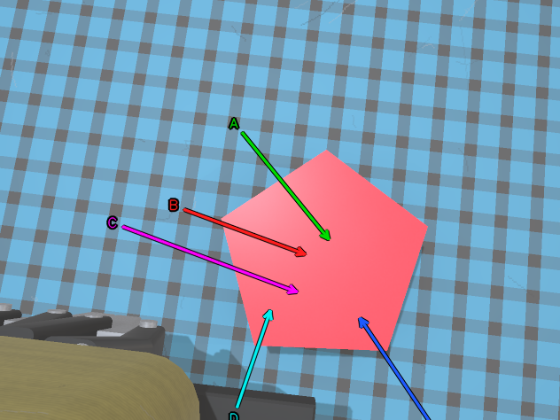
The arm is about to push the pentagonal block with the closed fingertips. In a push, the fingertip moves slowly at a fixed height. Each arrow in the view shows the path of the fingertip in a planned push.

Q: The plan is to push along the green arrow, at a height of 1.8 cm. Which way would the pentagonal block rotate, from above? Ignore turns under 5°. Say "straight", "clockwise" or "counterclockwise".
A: clockwise
